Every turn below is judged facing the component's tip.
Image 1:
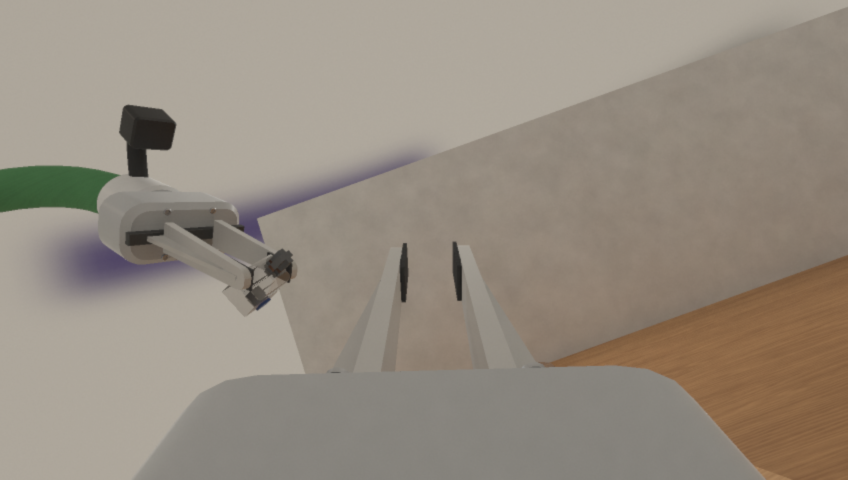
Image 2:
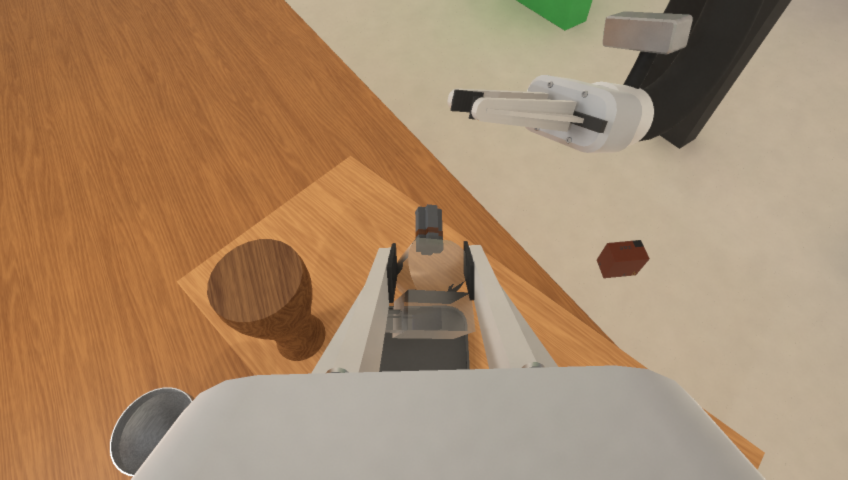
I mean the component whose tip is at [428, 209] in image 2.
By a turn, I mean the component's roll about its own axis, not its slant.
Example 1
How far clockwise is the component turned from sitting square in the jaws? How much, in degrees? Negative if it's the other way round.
-19

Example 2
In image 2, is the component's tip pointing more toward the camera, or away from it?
away

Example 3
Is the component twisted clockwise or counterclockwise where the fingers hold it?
counterclockwise
